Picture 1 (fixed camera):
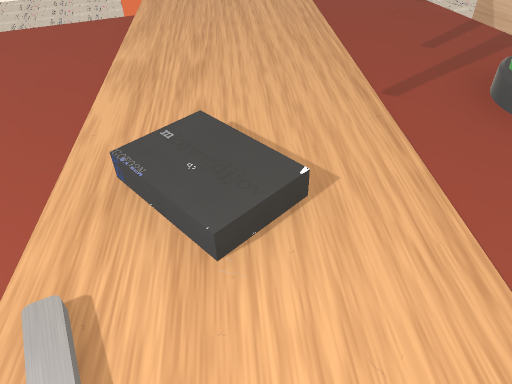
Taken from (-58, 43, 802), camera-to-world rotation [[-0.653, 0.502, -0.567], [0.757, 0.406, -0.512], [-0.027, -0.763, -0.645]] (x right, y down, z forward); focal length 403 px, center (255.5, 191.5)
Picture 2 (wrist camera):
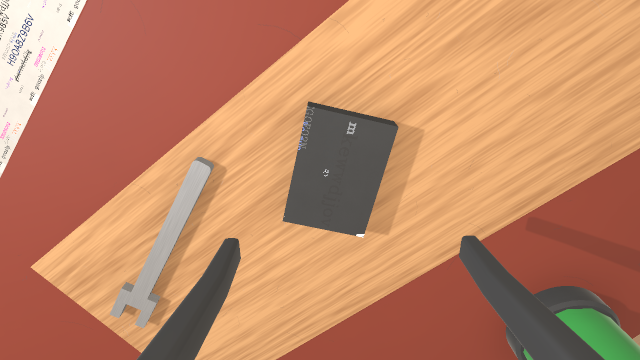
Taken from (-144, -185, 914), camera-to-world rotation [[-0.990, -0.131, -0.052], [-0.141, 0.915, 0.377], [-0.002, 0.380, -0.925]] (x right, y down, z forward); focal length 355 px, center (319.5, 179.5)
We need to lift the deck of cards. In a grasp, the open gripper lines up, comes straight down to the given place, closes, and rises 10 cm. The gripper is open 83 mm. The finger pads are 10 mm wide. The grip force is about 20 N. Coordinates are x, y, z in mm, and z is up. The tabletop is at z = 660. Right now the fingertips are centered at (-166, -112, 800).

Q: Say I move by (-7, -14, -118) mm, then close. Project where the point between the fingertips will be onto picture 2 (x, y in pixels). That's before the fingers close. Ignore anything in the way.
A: (350, 134)

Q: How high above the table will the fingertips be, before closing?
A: 22 mm

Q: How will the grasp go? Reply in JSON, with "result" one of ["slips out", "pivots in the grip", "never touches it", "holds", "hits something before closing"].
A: {"result": "never touches it"}
